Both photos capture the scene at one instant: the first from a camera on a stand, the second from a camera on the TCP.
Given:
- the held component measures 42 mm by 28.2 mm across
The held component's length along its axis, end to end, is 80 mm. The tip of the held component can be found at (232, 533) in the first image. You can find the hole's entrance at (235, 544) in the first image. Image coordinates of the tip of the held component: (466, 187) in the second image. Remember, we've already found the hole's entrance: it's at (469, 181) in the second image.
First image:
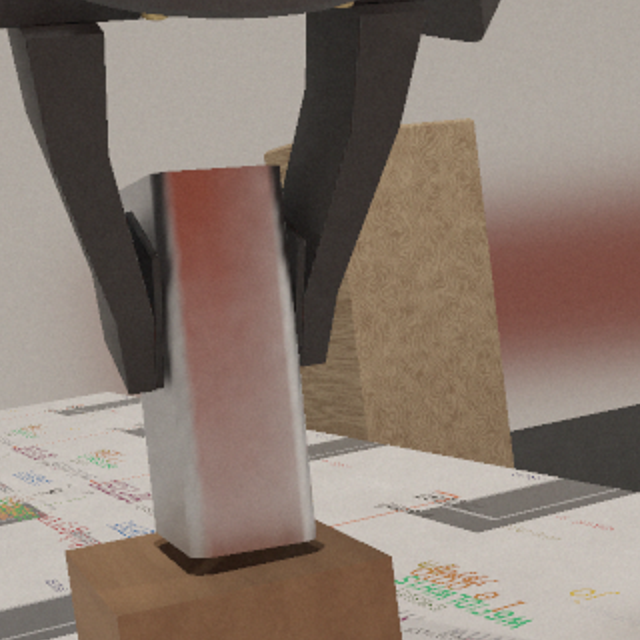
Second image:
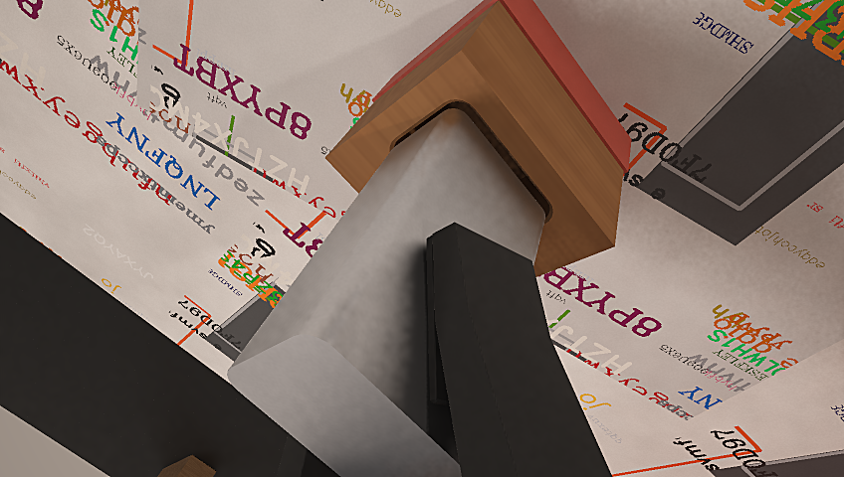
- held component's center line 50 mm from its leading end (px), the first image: (209, 312)
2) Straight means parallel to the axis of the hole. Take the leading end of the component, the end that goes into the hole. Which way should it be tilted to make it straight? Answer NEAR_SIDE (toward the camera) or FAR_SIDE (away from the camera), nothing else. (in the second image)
NEAR_SIDE
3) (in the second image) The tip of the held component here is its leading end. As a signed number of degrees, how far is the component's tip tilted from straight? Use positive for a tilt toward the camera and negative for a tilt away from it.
-2°
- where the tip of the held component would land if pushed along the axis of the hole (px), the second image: (469, 182)
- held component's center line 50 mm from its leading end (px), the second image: (407, 311)
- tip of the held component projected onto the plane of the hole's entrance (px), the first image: (234, 544)
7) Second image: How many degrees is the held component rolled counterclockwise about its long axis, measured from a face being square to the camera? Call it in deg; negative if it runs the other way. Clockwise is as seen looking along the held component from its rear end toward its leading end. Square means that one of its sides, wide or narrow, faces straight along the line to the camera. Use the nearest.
-29
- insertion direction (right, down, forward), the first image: [0.13, 0.99, 0.11]
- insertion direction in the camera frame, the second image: [0.32, -0.61, 0.72]
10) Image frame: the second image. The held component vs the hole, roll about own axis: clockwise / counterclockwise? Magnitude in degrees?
0°
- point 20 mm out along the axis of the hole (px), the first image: (223, 457)
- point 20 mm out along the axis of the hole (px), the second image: (449, 224)
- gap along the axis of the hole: 2.6 mm
